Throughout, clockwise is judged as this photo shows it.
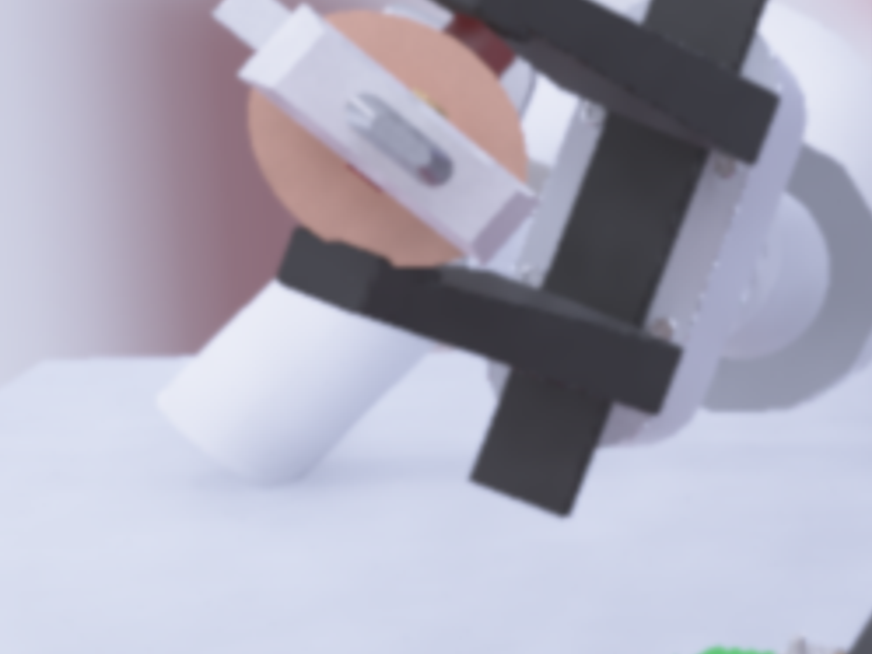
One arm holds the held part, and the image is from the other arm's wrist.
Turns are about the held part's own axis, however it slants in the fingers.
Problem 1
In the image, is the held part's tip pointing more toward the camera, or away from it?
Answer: toward

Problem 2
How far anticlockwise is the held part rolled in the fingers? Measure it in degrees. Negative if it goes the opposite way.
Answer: -19

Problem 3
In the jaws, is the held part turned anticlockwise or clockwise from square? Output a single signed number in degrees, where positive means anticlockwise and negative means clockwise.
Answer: -19
